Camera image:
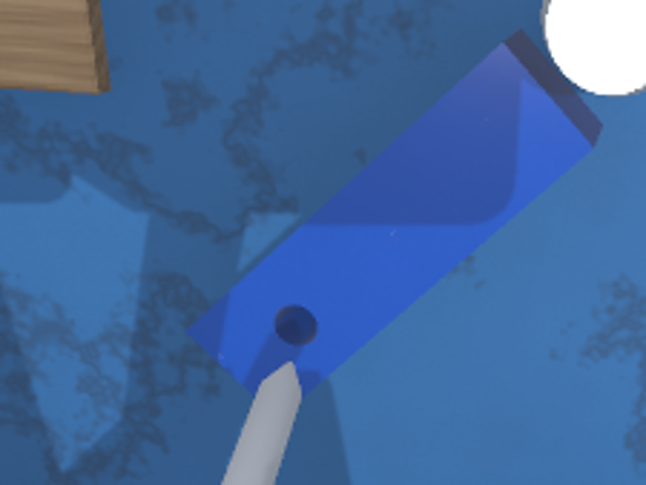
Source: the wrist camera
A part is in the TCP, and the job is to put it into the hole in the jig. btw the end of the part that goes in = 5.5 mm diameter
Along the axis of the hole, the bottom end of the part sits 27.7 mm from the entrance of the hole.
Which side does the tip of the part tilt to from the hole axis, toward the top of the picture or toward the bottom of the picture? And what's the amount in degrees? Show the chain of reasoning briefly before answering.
Tip at [290, 364]
20 mm back along its center line: [264, 439]
If it were straight, that would be at [238, 423]
The difference has a component of 17.0 px toward the bottom of the picture
At about 7.42 px/mm, that's 17.0 / 7.42 = 2.3 mm
Its tail end leans asin(2.3 / 20) = 7° that way, so its tip points toward the top of the picture
=> 7 deg up
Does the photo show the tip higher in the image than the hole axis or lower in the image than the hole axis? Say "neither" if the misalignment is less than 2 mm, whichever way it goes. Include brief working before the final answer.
Tip at [290, 364], hole at [295, 325]
Gap along the axis ≈ 27.7 mm
Pushed straight in, it lands at [344, 301]
Its miss has a component of 24.6 px toward the top of the picture
Scale that way ≈ 5.92 px/mm
Offset = 24.6 / 5.92 = 4.2 mm
=> Higher
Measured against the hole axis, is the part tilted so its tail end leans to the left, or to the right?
Right
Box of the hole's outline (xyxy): [273, 304, 317, 345]
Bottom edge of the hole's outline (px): [298, 345]
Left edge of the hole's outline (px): [274, 325]
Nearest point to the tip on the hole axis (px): [234, 391]
